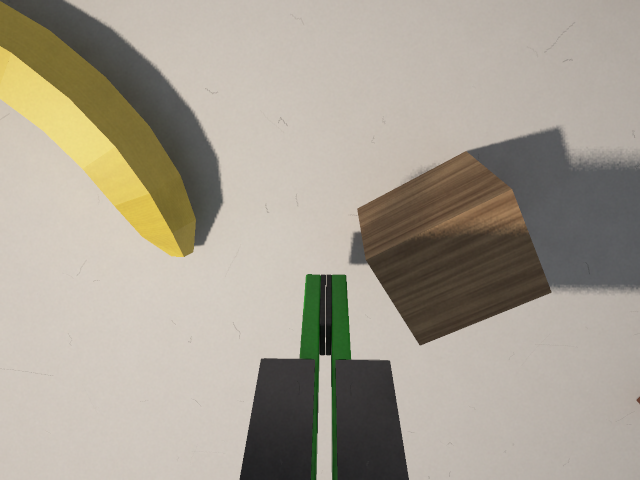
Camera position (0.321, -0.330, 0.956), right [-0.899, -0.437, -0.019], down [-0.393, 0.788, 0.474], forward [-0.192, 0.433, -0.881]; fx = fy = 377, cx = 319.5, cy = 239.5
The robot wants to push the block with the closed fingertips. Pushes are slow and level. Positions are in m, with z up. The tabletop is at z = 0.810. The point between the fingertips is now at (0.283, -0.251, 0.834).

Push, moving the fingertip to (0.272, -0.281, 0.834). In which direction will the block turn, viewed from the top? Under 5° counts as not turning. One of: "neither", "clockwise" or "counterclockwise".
clockwise

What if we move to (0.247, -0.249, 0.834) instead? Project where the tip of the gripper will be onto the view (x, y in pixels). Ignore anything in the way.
(401, 325)

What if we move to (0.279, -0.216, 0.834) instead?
(298, 352)

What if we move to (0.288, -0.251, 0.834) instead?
(315, 285)

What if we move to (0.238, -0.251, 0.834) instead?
(423, 329)
